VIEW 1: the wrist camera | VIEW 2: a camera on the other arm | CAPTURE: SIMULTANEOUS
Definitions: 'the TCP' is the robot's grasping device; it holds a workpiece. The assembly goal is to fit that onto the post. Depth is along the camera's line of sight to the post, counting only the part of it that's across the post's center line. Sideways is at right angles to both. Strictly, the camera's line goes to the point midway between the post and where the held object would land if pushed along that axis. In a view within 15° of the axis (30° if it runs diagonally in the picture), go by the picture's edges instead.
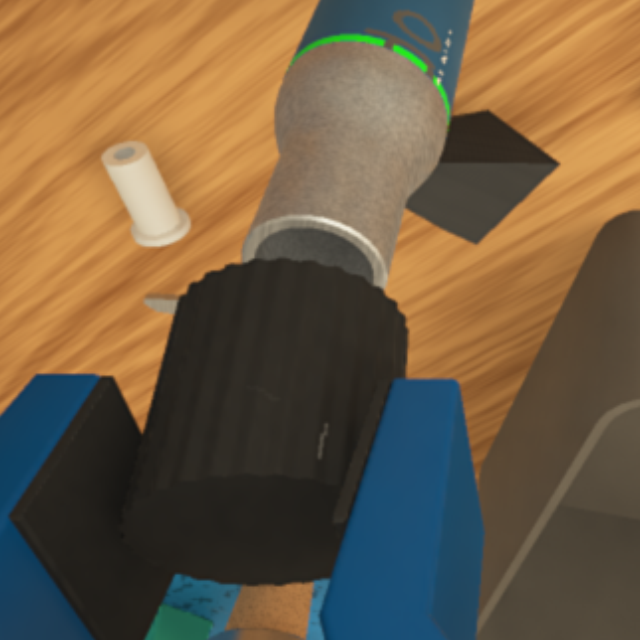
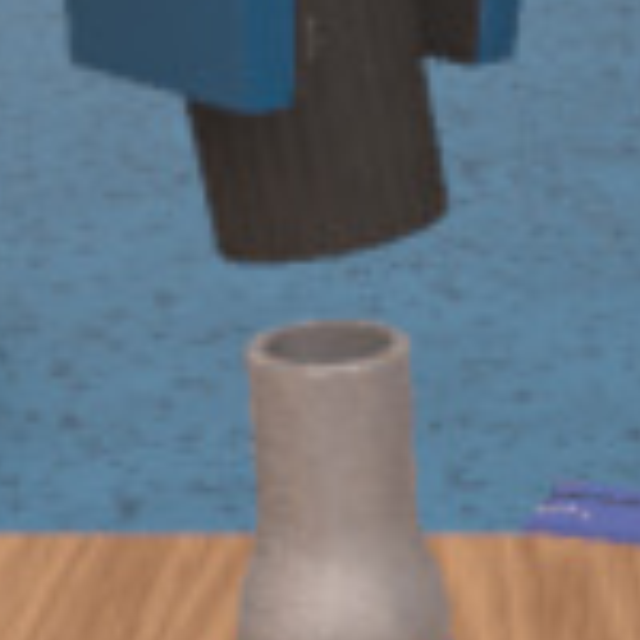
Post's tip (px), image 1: x=314, y=270
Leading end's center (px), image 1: x=296, y=329
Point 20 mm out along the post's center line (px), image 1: x=273, y=398
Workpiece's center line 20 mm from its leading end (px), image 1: x=270, y=493
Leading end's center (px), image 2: x=332, y=228
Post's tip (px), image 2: x=327, y=343
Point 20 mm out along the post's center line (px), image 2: x=316, y=148
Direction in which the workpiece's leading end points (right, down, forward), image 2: [0.18, 0.87, 0.46]
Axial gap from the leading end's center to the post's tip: 13 mm
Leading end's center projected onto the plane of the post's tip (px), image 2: x=339, y=352
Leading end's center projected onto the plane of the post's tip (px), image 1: x=321, y=251
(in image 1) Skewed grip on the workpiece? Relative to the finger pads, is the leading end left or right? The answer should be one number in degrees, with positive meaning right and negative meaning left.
-7
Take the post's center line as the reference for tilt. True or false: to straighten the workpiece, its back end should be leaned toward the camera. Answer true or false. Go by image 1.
true
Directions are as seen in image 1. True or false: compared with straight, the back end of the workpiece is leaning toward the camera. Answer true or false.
false
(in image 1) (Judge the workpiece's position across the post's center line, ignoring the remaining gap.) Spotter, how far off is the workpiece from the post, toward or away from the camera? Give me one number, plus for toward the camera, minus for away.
+3 mm
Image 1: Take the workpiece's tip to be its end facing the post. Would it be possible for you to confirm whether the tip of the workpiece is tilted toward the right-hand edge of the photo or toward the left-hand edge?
It is tilted toward the left-hand edge.
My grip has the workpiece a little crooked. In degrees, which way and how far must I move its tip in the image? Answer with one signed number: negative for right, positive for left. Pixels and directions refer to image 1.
-7°
